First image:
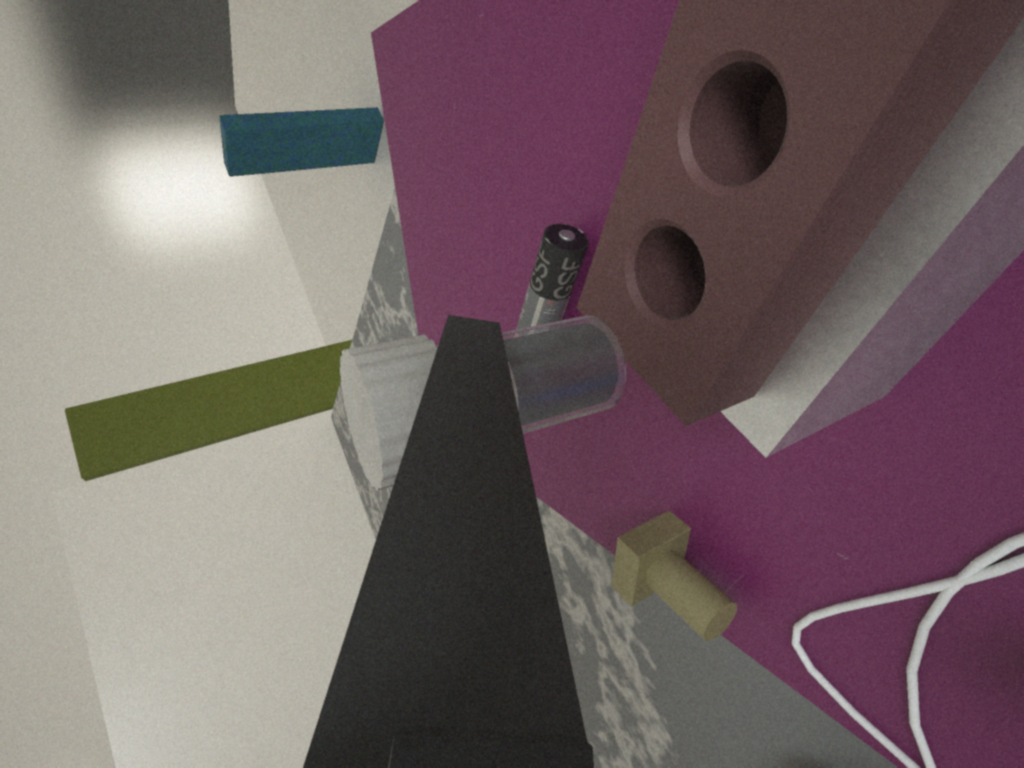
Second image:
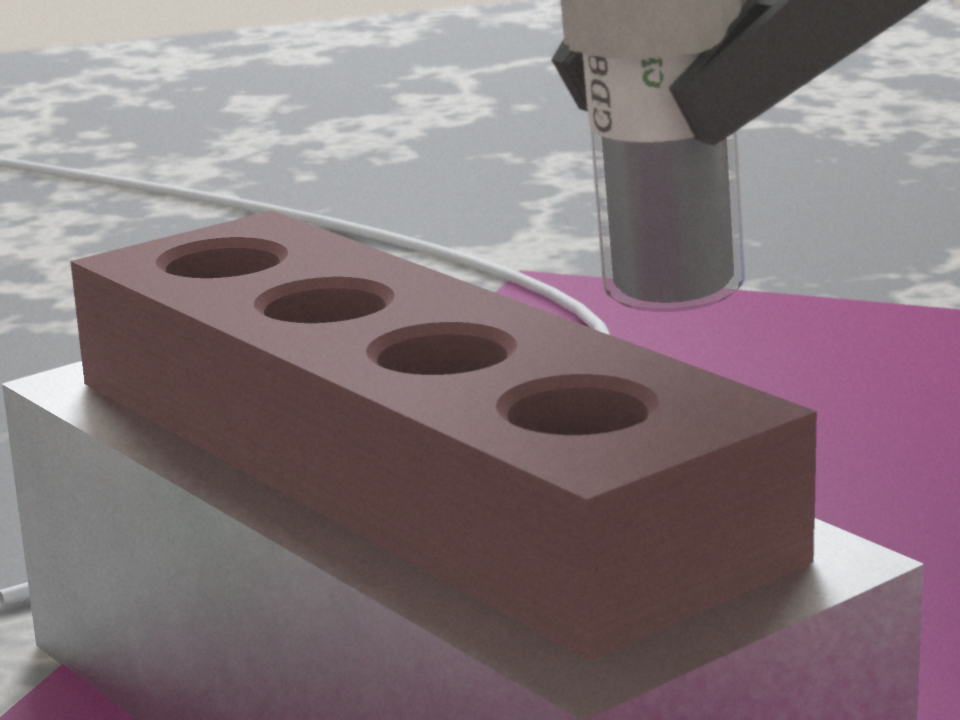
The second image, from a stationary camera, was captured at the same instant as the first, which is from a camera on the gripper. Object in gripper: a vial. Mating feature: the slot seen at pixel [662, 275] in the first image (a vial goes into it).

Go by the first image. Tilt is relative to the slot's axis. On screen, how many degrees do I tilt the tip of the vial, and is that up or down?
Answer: 3°, up
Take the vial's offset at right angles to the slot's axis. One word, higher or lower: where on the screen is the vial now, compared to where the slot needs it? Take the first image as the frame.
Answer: lower
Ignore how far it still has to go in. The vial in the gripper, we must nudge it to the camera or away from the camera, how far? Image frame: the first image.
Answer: To the camera, 4.8 mm.
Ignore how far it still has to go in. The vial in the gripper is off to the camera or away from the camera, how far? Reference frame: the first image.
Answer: Away from the camera, 4.8 mm.
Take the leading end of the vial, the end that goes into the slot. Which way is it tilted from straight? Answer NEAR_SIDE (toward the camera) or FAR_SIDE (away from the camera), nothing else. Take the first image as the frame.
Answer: NEAR_SIDE
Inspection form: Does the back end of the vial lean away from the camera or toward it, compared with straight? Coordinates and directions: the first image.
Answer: The back end leans 3° away from the camera.
